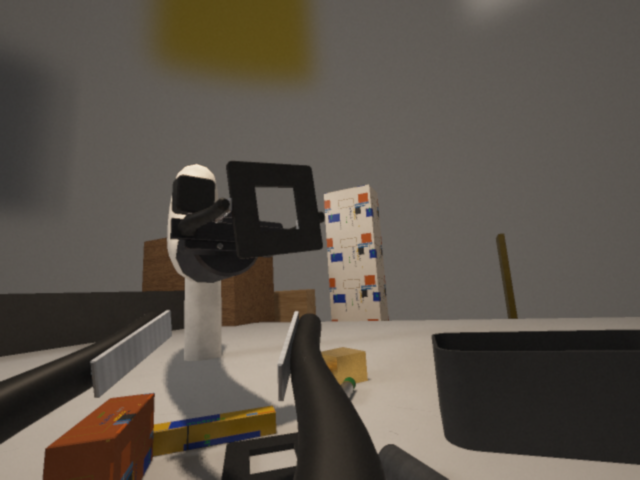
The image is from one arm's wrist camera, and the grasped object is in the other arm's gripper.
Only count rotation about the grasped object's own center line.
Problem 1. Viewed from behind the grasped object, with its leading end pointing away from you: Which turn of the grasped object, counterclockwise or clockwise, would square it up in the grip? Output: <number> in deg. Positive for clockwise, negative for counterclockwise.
-8

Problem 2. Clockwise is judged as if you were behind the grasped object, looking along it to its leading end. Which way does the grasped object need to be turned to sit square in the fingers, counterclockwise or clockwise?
counterclockwise

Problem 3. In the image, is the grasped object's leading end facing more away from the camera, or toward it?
toward

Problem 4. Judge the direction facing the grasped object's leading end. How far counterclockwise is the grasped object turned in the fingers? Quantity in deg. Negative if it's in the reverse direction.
8
